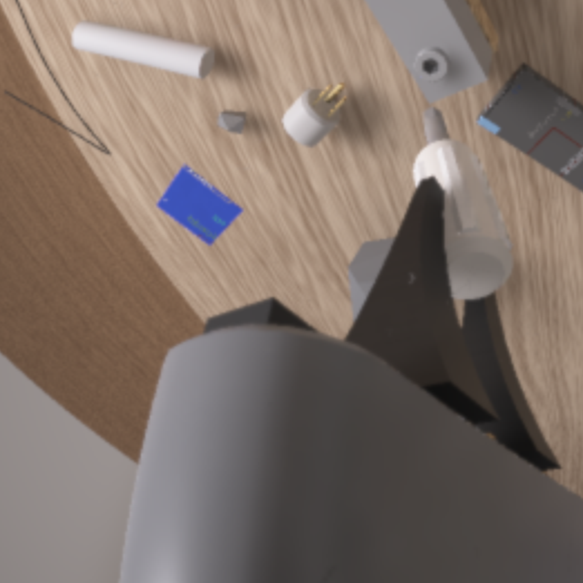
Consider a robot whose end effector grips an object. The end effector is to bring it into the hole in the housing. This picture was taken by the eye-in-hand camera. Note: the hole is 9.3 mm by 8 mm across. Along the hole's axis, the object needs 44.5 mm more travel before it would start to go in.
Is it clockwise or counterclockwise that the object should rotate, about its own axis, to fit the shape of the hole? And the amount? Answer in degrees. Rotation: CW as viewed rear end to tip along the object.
Hard to tell from this view: probably between 20° clockwise and 14° counterclockwise. I'd look again from closer, or from another side.
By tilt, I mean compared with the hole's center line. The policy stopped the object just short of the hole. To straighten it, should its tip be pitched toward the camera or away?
Its tip should be pitched toward the camera.
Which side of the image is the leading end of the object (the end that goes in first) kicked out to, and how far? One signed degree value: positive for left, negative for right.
12°
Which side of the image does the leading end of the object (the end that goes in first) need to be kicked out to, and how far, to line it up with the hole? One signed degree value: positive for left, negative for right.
-12°
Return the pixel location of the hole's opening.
(431,66)
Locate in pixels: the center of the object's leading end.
(432,115)
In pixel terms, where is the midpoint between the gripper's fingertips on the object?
(456,215)
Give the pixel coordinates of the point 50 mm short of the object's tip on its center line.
(447,173)
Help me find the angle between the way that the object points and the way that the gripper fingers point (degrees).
15°
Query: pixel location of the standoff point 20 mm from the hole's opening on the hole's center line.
(424,84)
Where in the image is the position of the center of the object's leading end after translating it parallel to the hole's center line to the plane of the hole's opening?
(446,70)
